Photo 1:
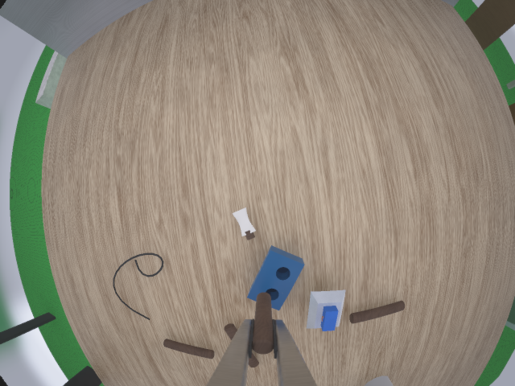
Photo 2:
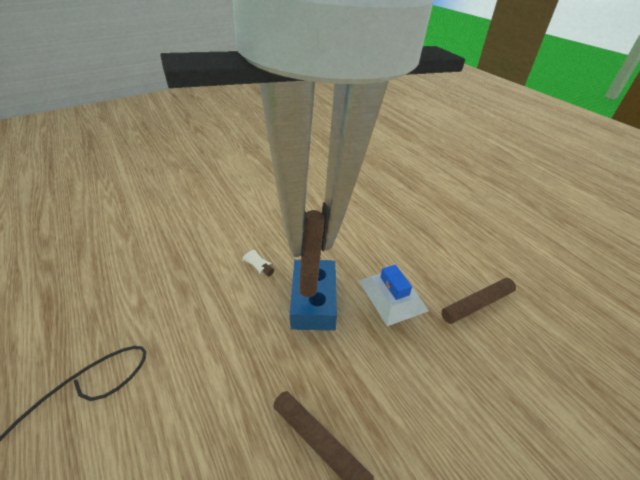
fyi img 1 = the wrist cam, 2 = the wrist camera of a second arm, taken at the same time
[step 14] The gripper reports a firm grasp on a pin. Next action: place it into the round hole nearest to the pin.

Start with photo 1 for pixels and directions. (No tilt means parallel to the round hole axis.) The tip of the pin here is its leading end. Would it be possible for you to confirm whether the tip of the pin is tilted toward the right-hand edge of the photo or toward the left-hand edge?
It is tilted toward the left-hand edge.
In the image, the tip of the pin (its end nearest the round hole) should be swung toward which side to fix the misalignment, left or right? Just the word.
right
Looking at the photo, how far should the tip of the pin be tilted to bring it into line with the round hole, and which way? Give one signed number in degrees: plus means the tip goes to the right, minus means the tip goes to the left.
4°
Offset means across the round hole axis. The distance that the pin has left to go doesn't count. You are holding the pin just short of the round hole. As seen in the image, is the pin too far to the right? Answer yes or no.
No
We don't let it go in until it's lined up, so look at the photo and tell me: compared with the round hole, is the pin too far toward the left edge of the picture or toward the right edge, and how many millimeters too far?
Toward the left edge, 6.8 mm
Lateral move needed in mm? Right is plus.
6.8 mm
